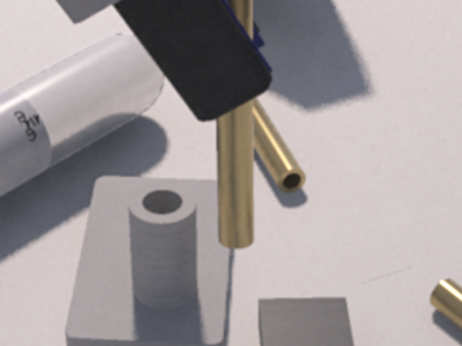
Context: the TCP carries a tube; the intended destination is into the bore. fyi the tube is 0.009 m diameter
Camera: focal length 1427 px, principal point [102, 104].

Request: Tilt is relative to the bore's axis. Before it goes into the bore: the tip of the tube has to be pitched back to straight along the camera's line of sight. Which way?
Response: Away from the lens

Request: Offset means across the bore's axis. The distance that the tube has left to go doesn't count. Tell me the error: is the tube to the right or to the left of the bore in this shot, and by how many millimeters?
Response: To the right, 19 millimeters

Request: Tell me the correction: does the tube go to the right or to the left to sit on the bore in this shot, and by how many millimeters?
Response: To the left, 19 millimeters

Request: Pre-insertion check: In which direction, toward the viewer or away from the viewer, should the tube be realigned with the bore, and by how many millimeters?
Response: Away from the viewer, 16 mm

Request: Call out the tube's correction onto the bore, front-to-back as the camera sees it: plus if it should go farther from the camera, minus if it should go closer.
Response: +16 mm
